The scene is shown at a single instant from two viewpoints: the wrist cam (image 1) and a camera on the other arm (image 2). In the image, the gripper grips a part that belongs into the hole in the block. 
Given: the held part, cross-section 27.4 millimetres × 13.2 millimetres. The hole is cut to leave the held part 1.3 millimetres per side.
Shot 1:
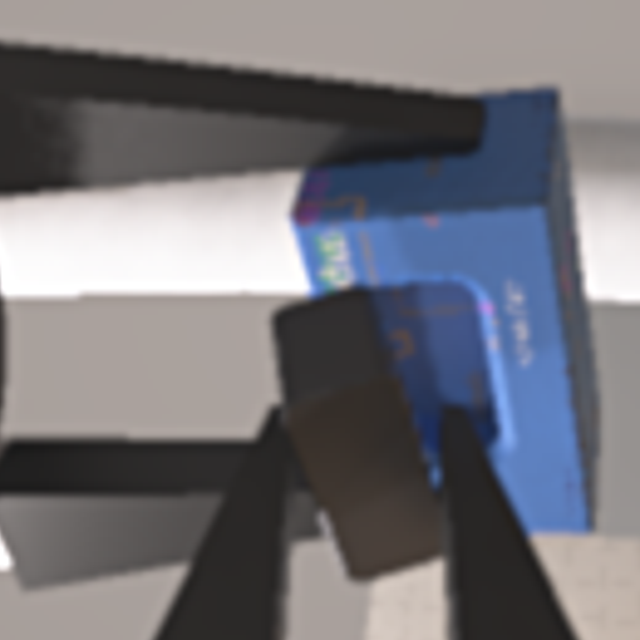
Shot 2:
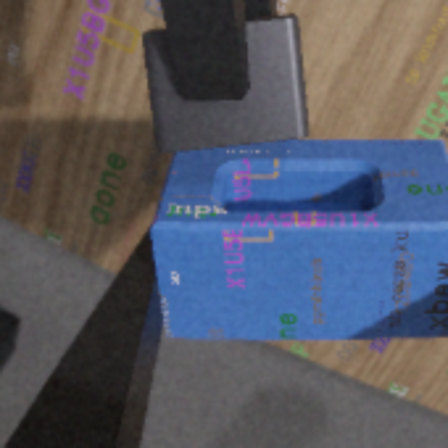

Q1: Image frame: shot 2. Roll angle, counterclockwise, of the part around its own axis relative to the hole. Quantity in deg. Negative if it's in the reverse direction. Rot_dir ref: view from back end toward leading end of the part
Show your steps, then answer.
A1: Across its leading end, its midline runs from (159, 146) to (308, 130)
Matched to the hole, that would run from (160, 145) to (308, 132)
So it's rolled about 5° counterclockwise
=> 5
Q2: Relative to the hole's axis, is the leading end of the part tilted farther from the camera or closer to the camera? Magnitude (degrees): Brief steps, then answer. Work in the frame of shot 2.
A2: If it were straight, the part would be seen about 61° from end-on
It's seen about 79° from end-on
Its back end leans 79 - 61 = 18° farther from the camera, so its leading end points closer to the camera
=> 18° closer
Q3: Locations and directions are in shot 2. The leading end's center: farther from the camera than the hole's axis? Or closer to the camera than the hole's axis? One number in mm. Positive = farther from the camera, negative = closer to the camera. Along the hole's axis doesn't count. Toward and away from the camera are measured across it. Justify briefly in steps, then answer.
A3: Shot 2: leading end at (233, 138), hole at (297, 184)
Shot 1: leading end at (349, 384), hole at (431, 378)
Let g be the gap along the axis, d the offset away from shot 2's camera, and s the offset to the right in shot 2
s ≈ -11.9 mm
In shot 2 it looks 8.4 mm out along the axis: 0.84 g + 0.54 d + 0.02 s = 8.4
In shot 1 it looks -9.8 mm across the axis (right is positive): 0.93 d + 0.35 s = -9.8
Solving: g = 14.2 mm, d = -6.1 mm
=> -6.1
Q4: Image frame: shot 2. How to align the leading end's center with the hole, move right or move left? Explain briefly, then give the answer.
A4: Leading end at (233, 138), hole at (297, 184)
Gap along the axis ≈ 14.1 mm
Pushed straight in, it lands at (237, 203)
Its miss has a component of 61.2 px left
Scale that way ≈ 5.16 px/mm
Offset = 61.2 / 5.16 = 11.9 mm
=> Right
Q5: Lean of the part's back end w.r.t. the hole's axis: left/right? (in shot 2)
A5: Left
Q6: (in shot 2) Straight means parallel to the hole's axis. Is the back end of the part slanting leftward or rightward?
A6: It slants leftward.
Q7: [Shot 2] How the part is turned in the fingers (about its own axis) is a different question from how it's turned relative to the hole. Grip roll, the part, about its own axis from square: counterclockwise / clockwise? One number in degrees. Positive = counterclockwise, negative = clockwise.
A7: 16
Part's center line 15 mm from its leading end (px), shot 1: (364, 454)
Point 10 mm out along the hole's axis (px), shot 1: (422, 428)
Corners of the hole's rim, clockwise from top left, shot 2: (225, 163), (371, 163), (376, 207), (218, 206)
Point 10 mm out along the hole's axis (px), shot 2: (297, 140)
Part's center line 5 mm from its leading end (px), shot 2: (230, 111)
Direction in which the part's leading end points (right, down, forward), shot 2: [0.09, 0.98, 0.19]
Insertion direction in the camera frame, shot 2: [0.00, 0.88, 0.48]
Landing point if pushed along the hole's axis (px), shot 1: (366, 314)
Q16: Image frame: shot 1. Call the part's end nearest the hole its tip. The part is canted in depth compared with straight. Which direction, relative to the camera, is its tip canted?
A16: Away from the camera
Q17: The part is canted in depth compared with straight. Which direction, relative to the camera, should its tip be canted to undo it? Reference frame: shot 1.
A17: Toward the camera
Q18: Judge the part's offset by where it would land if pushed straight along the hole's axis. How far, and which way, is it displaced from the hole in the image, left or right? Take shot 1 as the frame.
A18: 10.2 mm left
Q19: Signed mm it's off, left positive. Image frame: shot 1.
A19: 10.2 mm
